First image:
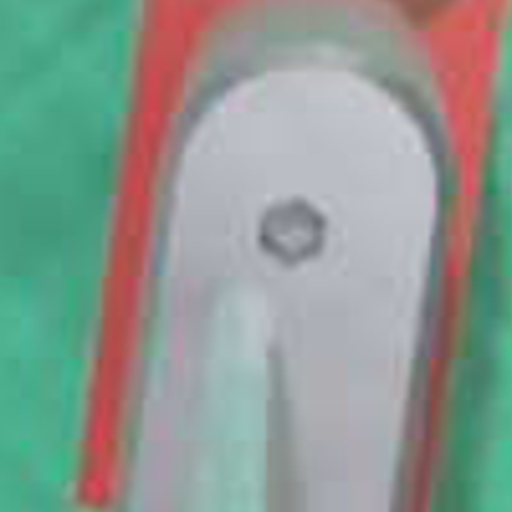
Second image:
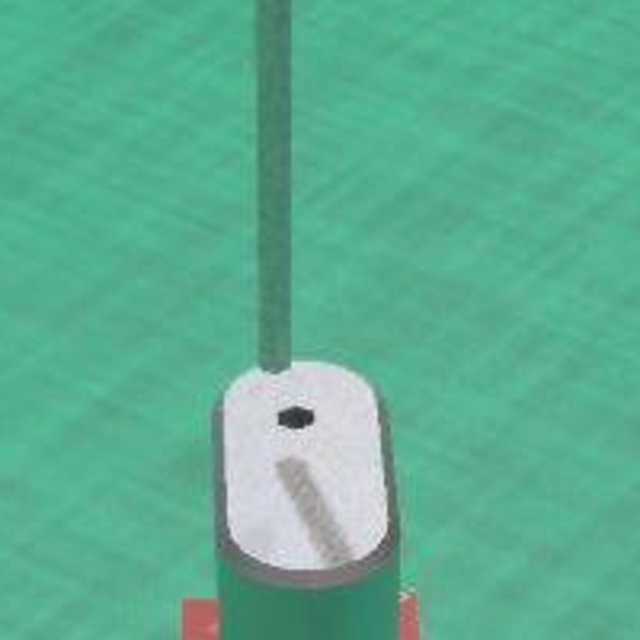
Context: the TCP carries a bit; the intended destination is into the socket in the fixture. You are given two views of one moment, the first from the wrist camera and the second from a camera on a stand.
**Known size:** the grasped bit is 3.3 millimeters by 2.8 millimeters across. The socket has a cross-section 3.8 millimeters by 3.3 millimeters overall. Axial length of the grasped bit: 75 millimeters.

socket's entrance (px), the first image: (292, 232)
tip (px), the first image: (244, 313)
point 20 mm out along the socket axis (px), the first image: (286, 323)
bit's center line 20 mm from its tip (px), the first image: (236, 414)
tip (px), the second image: (274, 366)
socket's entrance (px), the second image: (295, 417)
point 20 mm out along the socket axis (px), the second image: (293, 237)
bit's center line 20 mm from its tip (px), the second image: (273, 178)
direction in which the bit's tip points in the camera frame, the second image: [-0.02, 0.83, 0.56]
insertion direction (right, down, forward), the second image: [-0.01, 0.82, 0.57]
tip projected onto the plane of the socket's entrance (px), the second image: (275, 436)
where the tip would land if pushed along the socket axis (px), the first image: (249, 277)
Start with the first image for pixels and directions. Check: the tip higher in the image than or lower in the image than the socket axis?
lower
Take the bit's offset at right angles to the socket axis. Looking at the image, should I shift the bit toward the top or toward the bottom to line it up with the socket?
Shift it toward the top of the image.
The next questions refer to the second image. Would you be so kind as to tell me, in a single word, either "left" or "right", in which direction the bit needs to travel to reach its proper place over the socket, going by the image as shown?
right
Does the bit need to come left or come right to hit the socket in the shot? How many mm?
Right, 2 mm
